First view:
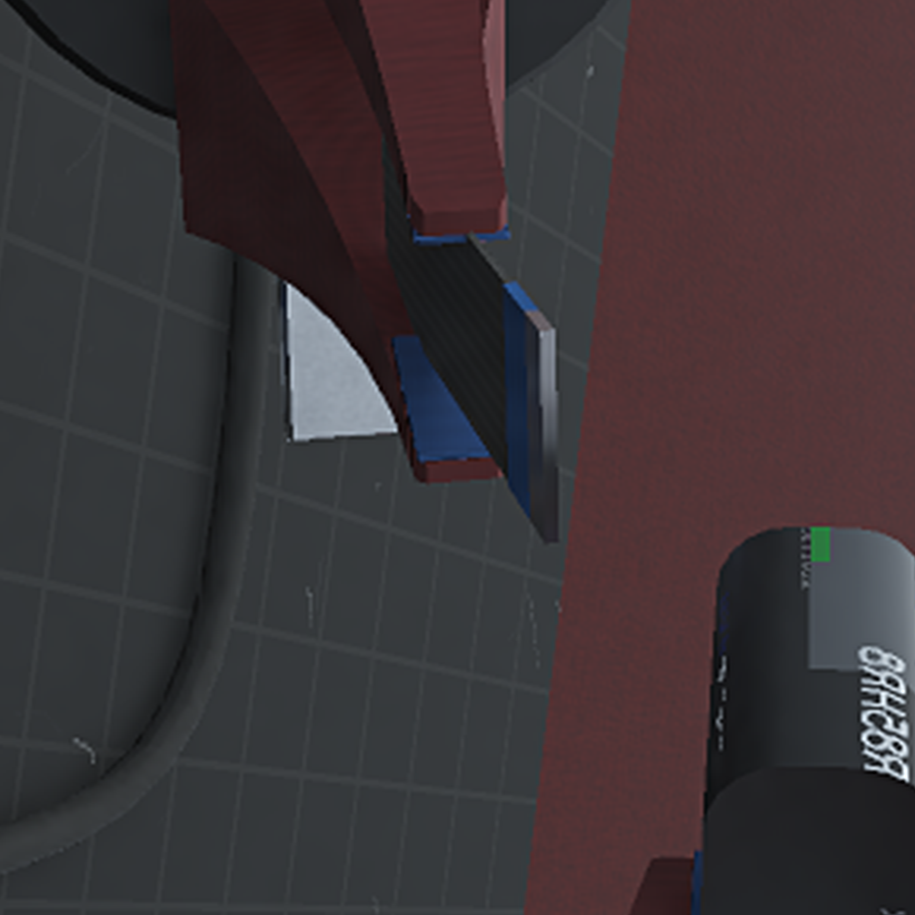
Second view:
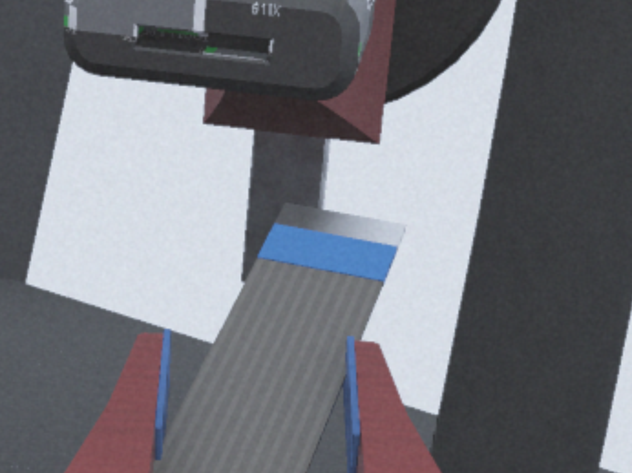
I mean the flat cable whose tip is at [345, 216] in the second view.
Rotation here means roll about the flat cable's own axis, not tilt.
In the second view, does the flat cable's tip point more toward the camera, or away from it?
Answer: away
